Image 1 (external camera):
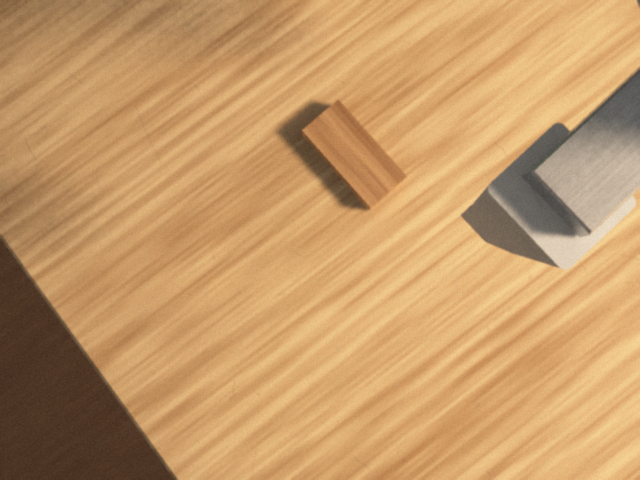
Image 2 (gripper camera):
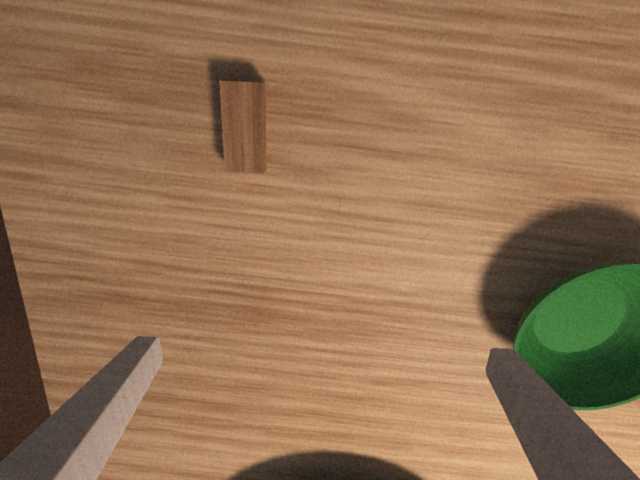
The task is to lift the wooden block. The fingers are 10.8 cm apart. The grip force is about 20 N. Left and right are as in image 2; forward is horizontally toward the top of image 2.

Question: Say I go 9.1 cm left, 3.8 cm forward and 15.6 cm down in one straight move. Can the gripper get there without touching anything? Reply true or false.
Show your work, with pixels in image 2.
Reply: Path of the gripper's tip: (323, 353) to (194, 150)
Height above the table: 13.3 cm to -2.3 cm
After 15.8 cm, a finger hits the table at (289, 161).
Answer: false
